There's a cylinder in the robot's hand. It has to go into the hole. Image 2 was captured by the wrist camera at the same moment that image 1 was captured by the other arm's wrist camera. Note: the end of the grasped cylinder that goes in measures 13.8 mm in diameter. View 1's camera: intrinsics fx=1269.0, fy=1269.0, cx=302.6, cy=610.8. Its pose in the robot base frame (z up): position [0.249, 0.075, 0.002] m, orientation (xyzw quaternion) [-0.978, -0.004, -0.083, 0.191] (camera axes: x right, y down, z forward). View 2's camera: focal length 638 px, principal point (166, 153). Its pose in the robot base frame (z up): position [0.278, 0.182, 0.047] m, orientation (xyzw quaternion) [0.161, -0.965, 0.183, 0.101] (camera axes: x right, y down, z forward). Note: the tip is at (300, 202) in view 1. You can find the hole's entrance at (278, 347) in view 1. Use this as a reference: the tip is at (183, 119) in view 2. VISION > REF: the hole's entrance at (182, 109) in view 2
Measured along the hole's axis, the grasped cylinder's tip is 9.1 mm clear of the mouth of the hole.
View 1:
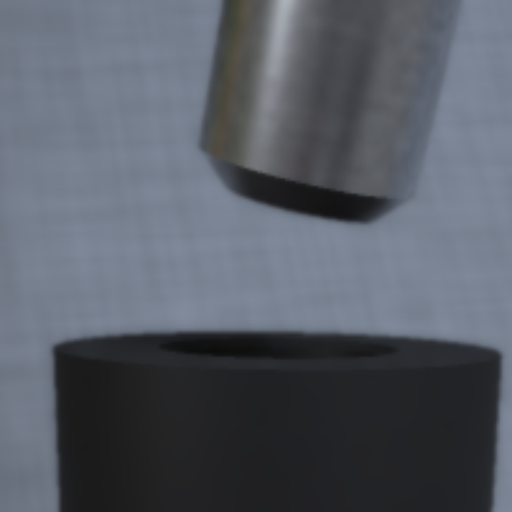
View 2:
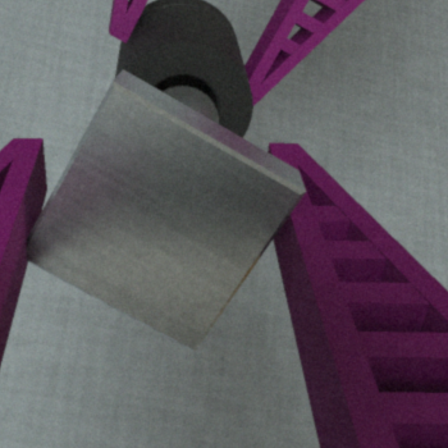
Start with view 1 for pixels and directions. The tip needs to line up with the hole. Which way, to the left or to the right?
Left
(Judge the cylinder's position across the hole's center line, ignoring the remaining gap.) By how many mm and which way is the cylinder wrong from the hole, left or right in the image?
1.3 mm right
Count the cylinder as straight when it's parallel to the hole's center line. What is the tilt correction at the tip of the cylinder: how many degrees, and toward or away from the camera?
9.4° toward the camera
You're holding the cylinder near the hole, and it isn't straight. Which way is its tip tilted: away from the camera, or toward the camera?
away
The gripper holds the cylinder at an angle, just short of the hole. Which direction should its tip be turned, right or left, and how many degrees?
Right, 11.2 degrees
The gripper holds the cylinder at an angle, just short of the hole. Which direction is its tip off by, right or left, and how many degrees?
Left, 11.2 degrees
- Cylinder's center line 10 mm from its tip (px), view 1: (336, 29)
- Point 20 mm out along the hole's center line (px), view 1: (282, 15)
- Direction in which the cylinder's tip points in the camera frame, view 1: [-0.21, 0.88, 0.43]
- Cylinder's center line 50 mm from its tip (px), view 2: (156, 224)
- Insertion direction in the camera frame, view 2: [0.00, -0.51, 0.86]
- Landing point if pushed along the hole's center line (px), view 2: (181, 98)
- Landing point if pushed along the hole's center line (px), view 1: (298, 350)
